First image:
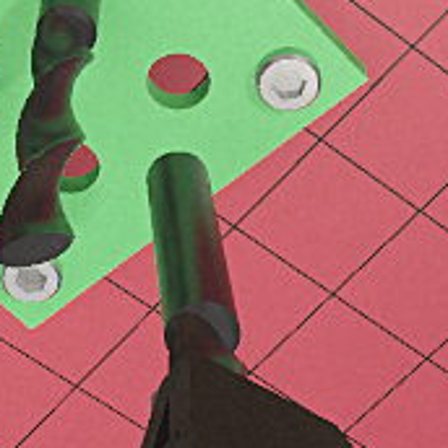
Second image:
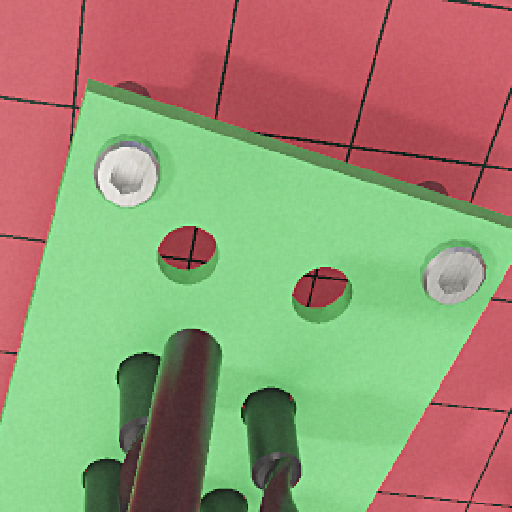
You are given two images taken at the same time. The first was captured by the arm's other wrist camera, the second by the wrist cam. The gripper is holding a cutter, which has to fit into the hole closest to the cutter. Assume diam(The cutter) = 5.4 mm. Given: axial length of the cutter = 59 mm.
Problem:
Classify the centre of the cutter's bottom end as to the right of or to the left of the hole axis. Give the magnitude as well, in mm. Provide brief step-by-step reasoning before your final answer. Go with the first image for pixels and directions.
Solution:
Leading end at [177, 176], hole at [178, 81]
Gap along the axis ≈ 17.6 mm
Pushed straight in, it lands at [177, 80]
Its miss has a component of 1.0 px left
Scale that way ≈ 10.36 px/mm
Offset = 1.0 / 10.36 = 0.1 mm
=> 0.1 mm left

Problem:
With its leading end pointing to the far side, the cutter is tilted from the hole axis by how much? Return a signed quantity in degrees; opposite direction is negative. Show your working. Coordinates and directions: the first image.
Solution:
If it were straight, the cutter would be seen about 32° from end-on
It's seen about 26° from end-on
Its back end leans 32 - 26 = 6° to the near side, so its leading end points to the far side
=> +6
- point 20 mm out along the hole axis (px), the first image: [178, 193]
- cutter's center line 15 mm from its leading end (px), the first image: [190, 260]
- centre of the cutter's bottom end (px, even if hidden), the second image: [193, 352]
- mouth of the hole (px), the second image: [188, 255]
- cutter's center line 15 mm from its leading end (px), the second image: [174, 452]
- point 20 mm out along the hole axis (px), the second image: [195, 365]
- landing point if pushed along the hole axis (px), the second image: [187, 257]

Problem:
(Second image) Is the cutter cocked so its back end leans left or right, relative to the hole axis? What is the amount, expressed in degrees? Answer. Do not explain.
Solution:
8° left

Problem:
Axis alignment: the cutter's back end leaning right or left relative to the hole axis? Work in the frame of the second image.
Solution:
left
